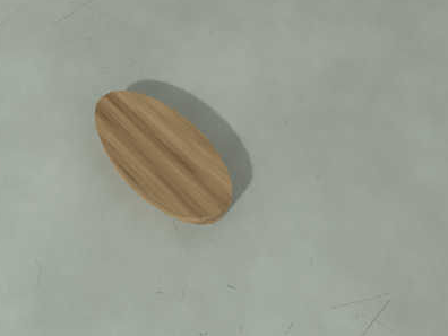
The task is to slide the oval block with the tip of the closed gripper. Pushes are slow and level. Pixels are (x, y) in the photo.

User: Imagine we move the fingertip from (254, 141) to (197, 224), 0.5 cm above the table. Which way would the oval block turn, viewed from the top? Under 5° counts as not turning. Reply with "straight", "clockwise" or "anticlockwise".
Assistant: clockwise

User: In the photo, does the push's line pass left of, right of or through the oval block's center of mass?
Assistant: Right of it

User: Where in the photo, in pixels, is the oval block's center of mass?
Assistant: (161, 155)

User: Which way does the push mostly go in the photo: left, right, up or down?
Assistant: down
